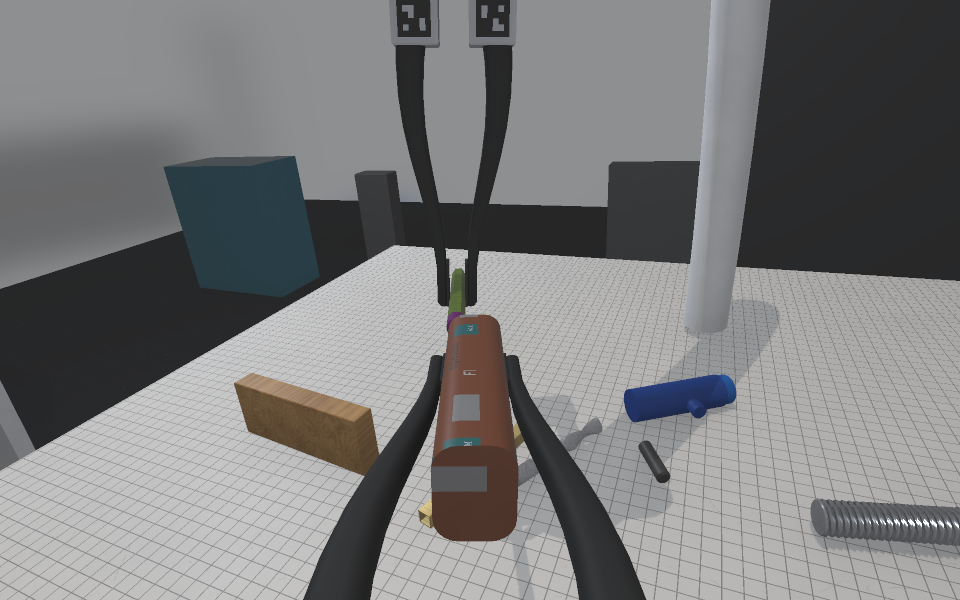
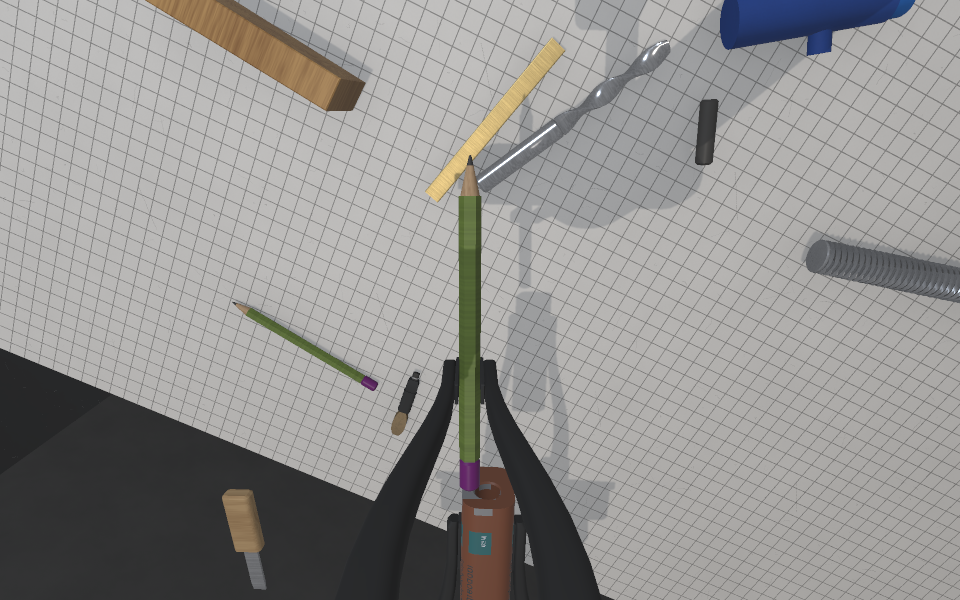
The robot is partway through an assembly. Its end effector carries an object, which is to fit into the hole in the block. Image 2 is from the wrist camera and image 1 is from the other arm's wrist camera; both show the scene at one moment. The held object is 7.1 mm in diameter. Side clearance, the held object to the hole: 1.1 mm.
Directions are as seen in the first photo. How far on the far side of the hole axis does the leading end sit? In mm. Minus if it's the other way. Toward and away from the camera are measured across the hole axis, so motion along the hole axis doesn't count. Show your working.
The first photo: leading end at (456, 328), hole at (474, 340)
The second photo: leading end at (469, 487), hole at (487, 490)
Let g be the gap along the axis, d the offset away from the first photo's camera, and s the offset to the right in the first photo
s ≈ -6.7 mm
In the first photo it looks 4.4 mm out along the axis: 0.39 g - 0.92 d - 0.04 s = 4.4
In the second photo it looks 0.7 mm out along the axis: 0.81 g + 0.58 d + 0.06 s = 0.7
Solving: g = 3.5 mm, d = -3.0 mm
Answer: -3.0
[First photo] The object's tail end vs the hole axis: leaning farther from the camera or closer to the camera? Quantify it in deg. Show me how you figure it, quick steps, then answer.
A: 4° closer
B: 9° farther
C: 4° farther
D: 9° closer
Leading end at (456, 328)
50 mm back along its center line: (457, 295)
If it were straight, that would be at (459, 288)
The difference has a component of 7.2 px farther from the camera
At about 2.1 px/mm, that's 7.2 / 2.1 = 3.4 mm
Its tail end leans asin(3.4 / 50) = 4° that way, so its leading end points closer to the camera
Answer: C
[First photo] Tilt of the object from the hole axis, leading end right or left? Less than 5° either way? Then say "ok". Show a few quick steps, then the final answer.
Leading end at (456, 328)
50 mm back along its center line: (457, 295)
If it were straight, that would be at (459, 288)
The difference has a component of 1.8 px left
At about 2.21 px/mm, that's 1.8 / 2.21 = 0.8 mm
Its tail end leans asin(0.8 / 50) = 1° that way, so its leading end points right
Answer: ok
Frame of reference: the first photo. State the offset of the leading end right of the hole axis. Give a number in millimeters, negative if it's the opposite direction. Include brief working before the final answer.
Leading end at (456, 328), hole at (474, 340)
Gap along the axis ≈ 3.5 mm
Pushed straight in, it lands at (455, 332)
Its miss has a component of 18.8 px left
Scale that way ≈ 2.81 px/mm
Offset = 18.8 / 2.81 = 6.7 mm
Answer: -6.7
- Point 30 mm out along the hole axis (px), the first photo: (474, 312)
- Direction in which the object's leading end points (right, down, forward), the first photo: [0.02, 0.25, -0.97]
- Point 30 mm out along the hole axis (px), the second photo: (490, 414)
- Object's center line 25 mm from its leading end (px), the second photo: (469, 420)
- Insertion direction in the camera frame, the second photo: [-0.02, 0.96, 0.27]
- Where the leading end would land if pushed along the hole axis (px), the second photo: (469, 496)
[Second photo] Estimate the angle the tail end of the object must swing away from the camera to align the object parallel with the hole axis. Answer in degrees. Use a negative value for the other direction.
-4
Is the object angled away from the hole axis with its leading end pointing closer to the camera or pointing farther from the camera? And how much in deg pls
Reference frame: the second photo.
4° closer
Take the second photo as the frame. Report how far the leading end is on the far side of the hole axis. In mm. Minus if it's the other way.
-3.5
